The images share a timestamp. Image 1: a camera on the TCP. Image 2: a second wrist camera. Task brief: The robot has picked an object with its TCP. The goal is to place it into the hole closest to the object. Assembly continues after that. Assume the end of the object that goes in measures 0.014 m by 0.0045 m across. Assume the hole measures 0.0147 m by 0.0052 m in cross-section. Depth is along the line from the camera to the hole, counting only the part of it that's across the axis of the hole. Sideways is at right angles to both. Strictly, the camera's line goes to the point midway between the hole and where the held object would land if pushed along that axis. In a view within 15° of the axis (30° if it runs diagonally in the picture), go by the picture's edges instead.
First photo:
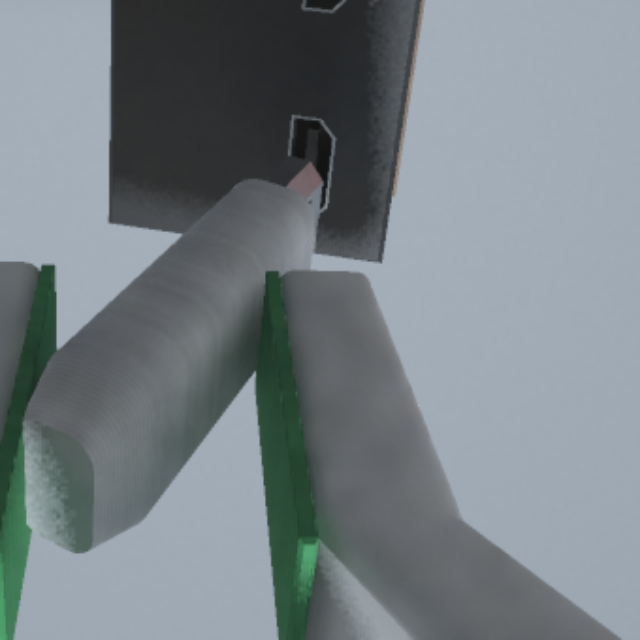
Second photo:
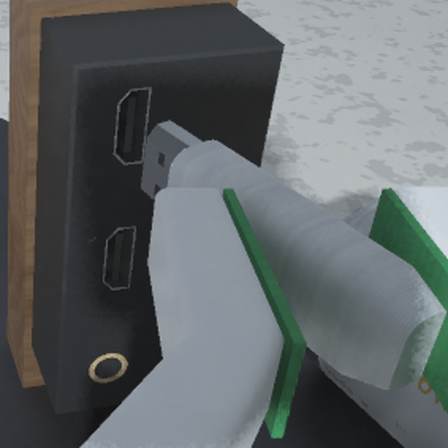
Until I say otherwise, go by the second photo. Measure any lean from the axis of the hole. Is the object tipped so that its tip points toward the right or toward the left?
Its tip points toward the left.
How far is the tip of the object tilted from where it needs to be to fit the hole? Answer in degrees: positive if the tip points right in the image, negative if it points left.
-13.7°
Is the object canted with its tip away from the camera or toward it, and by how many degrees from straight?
Tip toward the camera, 11.2°
